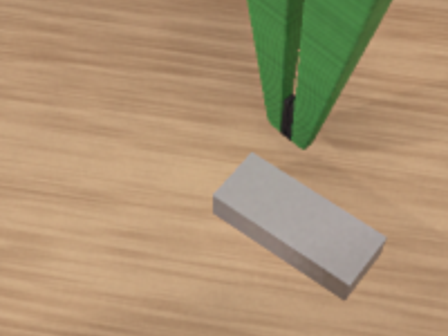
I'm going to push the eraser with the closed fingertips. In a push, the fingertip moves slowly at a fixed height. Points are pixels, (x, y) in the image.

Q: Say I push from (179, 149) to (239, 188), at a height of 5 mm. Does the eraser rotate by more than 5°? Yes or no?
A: No
